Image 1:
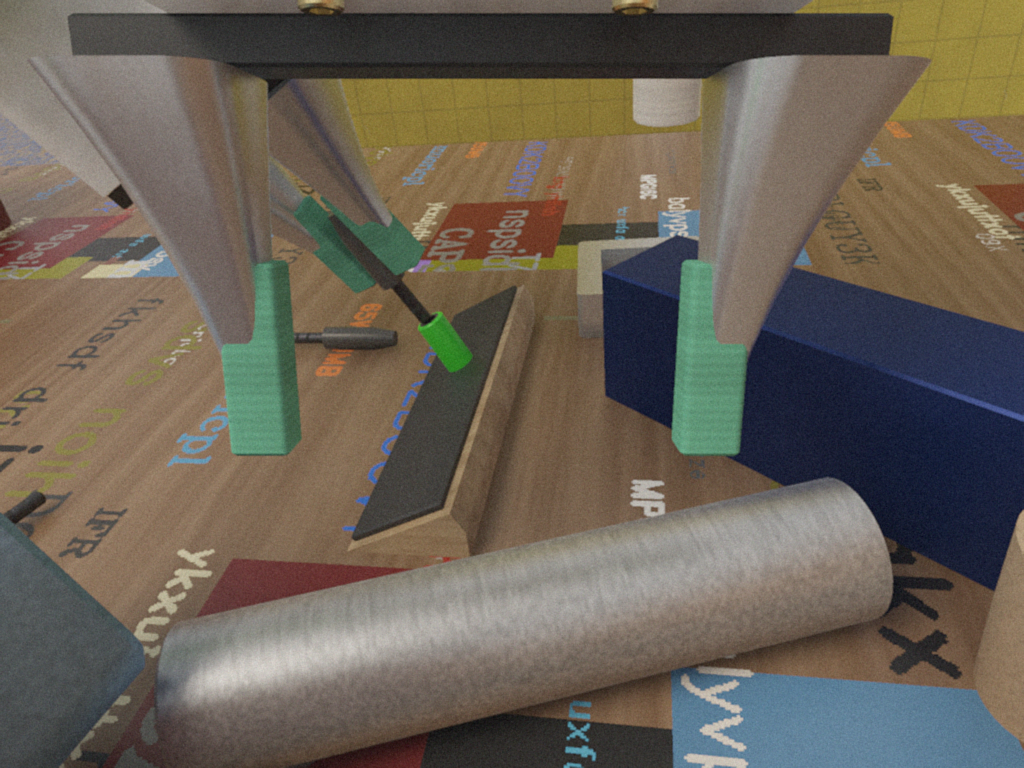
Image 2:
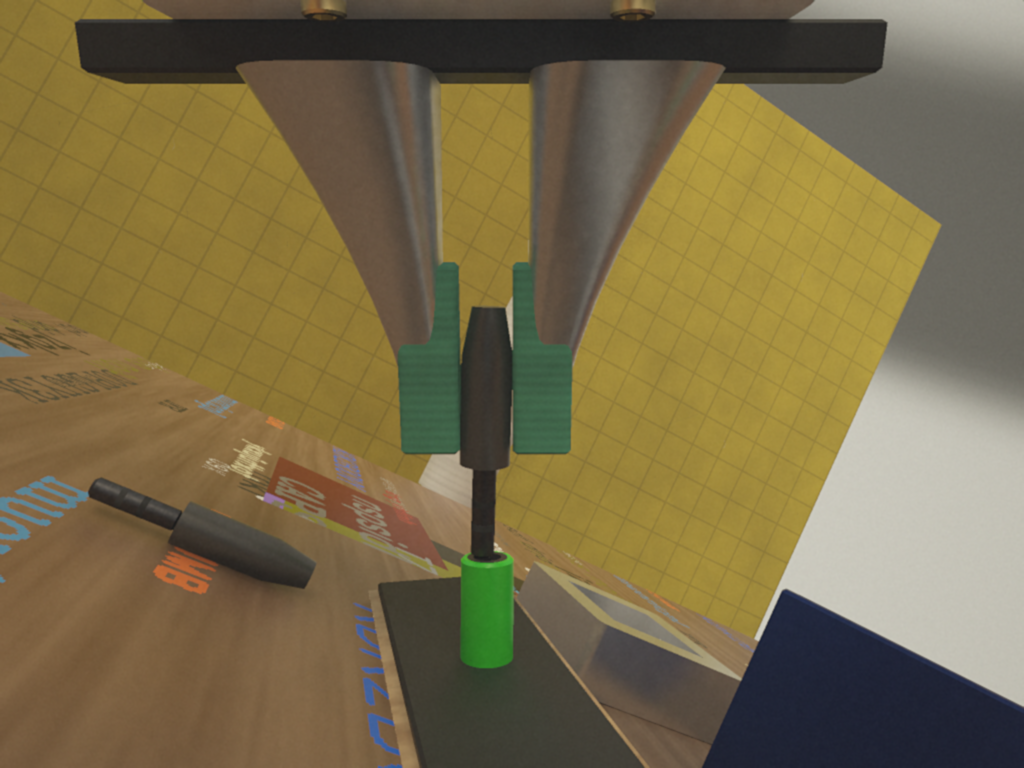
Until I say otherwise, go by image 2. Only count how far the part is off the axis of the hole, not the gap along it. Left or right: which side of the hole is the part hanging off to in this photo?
left
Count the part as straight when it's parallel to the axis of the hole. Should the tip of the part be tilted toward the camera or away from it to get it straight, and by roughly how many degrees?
Toward the camera, 6°
